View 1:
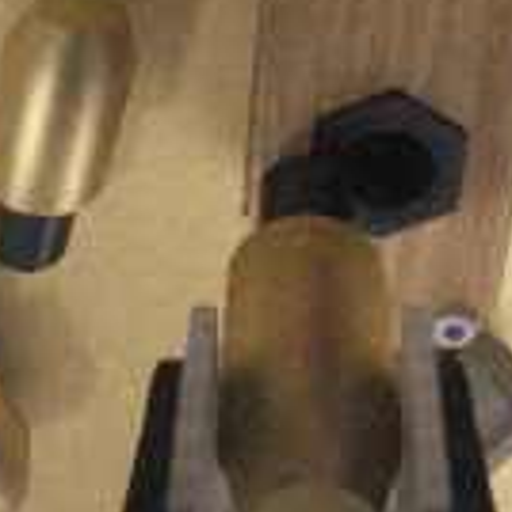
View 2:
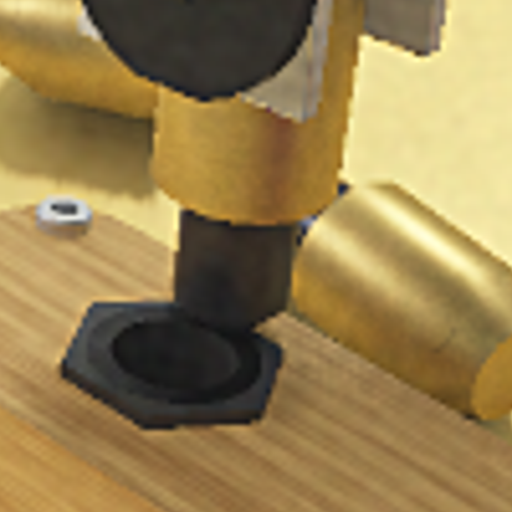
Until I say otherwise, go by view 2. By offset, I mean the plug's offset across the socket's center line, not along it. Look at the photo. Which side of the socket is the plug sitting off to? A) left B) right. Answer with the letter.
B
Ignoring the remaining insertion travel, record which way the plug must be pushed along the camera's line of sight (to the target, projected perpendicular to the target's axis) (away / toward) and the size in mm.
Toward, 9.3 mm
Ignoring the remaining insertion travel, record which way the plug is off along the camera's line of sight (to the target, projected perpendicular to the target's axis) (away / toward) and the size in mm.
Away, 9.3 mm
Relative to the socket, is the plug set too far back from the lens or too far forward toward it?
Too far back from the lens, 9.3 mm.
